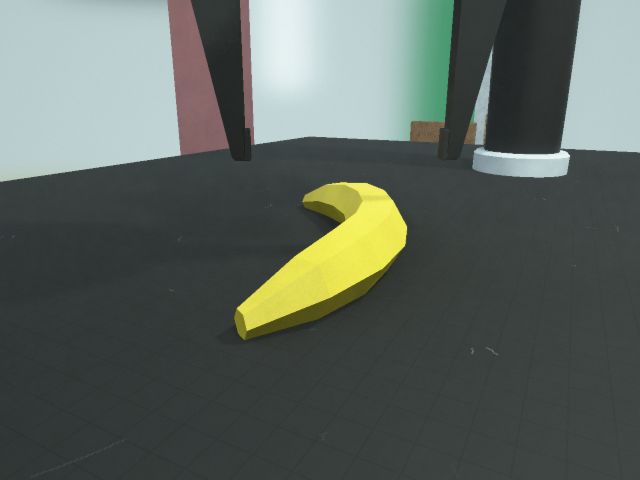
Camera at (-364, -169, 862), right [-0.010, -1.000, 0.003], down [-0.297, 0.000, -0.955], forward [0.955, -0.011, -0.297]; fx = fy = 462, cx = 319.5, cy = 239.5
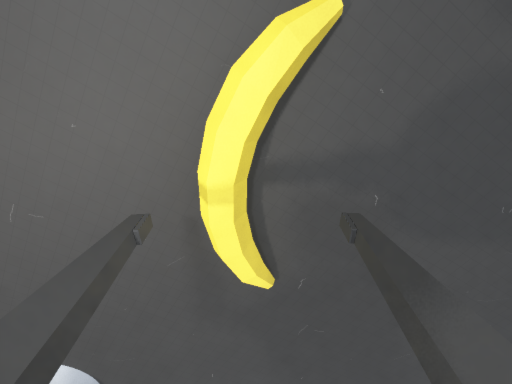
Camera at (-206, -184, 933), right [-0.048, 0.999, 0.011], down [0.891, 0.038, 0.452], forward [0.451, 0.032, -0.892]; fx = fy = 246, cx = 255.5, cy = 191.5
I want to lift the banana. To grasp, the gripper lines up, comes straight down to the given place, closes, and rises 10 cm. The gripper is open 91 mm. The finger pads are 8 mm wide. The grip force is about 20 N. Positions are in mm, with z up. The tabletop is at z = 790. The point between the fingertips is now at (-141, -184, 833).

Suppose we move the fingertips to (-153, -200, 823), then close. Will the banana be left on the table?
Yes
